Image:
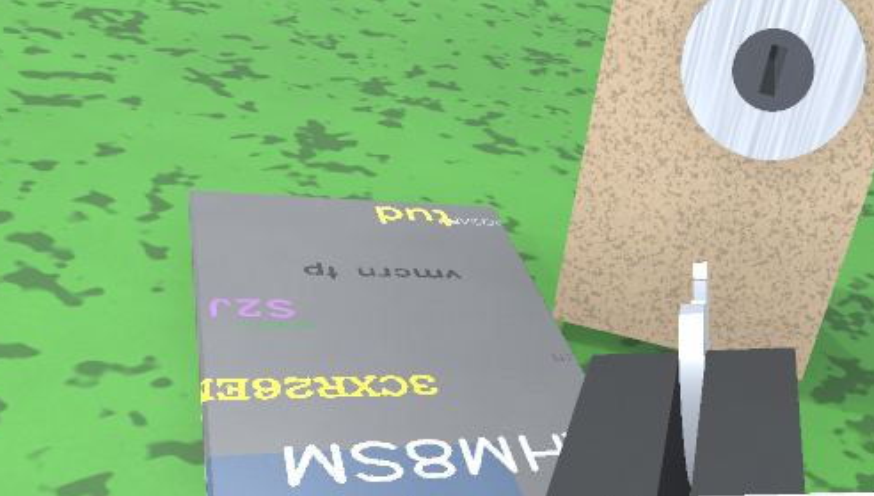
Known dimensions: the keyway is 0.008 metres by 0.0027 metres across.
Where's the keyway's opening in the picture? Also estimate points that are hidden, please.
(773, 70)
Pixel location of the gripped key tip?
(701, 271)
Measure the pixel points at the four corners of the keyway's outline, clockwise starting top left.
(771, 43), (788, 48), (774, 97), (758, 92)
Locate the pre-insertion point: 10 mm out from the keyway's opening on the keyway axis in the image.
(772, 87)
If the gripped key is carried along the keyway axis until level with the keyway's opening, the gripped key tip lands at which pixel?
(709, 220)
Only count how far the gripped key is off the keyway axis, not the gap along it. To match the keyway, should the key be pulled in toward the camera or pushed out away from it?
Pulled in
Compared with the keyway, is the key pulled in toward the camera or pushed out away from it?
Pushed out
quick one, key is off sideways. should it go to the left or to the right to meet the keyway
to the right
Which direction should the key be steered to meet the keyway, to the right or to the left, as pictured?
It should be steered to the right.
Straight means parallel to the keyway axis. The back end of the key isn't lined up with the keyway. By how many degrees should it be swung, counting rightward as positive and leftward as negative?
-3°
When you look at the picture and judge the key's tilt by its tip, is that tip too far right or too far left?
The tip is too far left.
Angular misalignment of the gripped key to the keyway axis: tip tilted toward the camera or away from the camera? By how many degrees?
0°
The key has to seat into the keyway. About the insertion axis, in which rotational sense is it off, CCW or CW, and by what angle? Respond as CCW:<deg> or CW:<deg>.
CCW:18
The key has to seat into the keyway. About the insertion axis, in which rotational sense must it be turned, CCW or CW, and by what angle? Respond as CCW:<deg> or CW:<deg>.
CW:18
